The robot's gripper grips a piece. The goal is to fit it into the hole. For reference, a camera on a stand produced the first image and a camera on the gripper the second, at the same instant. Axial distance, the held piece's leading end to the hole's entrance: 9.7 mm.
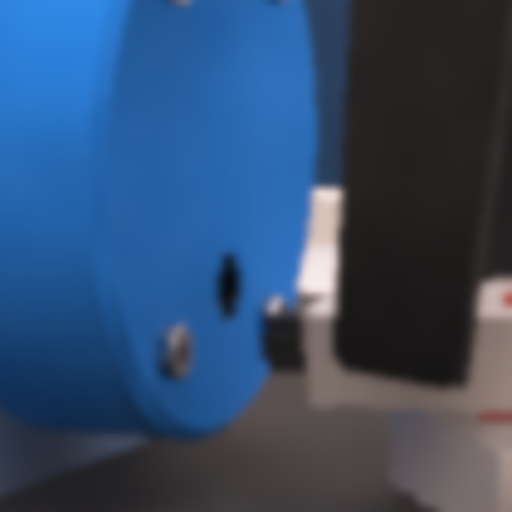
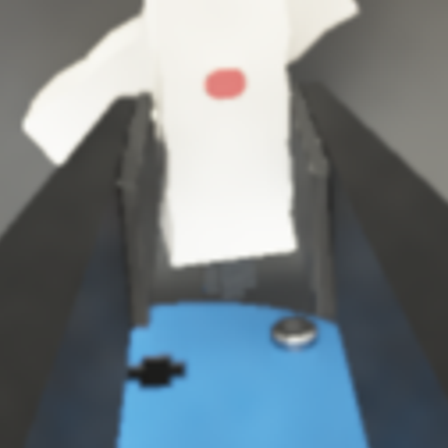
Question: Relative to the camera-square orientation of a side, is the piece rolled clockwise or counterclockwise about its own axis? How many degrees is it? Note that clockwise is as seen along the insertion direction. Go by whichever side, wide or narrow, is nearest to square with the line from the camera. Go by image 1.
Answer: Unclear from this view: somewhere between 16° clockwise and 24° counterclockwise. A closer look or another angle would help.

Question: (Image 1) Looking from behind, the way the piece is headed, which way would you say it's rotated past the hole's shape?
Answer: Counterclockwise.

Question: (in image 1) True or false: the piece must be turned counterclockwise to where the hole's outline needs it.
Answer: False

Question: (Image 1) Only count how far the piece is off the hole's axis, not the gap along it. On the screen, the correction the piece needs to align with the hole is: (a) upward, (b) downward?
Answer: (a) upward

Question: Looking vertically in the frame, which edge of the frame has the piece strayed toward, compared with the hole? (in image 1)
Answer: The bottom edge

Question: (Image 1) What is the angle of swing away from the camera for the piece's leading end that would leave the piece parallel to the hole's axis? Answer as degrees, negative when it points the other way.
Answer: -1

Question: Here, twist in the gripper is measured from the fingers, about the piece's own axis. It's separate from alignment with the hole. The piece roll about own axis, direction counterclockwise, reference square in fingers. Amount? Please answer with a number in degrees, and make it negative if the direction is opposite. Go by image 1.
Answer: 9

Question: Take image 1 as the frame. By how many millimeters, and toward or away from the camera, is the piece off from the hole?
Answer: 9.8 mm toward the camera.

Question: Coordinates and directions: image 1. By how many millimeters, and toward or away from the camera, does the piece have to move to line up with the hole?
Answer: 9.8 mm away from the camera.

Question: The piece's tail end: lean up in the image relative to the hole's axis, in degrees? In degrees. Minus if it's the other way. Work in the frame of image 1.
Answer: 3

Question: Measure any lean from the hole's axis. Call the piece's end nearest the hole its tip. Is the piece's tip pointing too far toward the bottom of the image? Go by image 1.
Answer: Yes
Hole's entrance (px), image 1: (229, 286)
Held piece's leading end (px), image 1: (270, 341)
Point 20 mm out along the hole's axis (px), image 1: (380, 295)
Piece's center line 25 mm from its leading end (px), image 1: (466, 344)
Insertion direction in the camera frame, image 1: [-0.94, -0.09, 0.32]
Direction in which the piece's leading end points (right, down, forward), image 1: [-0.94, -0.05, 0.34]
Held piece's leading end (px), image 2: (228, 285)
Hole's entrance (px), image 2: (156, 371)
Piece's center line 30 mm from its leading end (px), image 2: (218, 81)
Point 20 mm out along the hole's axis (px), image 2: (143, 239)
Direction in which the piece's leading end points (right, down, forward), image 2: [0.05, 0.91, 0.41]
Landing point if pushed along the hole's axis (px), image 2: (232, 346)
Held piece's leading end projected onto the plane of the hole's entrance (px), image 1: (196, 336)

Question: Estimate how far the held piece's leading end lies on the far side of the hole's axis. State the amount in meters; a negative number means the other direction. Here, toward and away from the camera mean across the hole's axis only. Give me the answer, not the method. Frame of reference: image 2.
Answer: 0.0046
